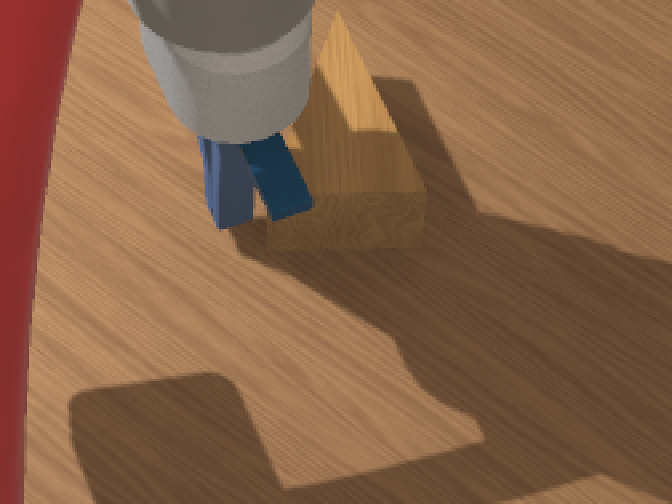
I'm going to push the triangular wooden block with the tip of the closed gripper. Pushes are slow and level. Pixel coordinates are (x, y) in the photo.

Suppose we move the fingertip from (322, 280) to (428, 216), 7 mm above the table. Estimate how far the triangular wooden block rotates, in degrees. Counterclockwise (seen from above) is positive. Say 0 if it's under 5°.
27
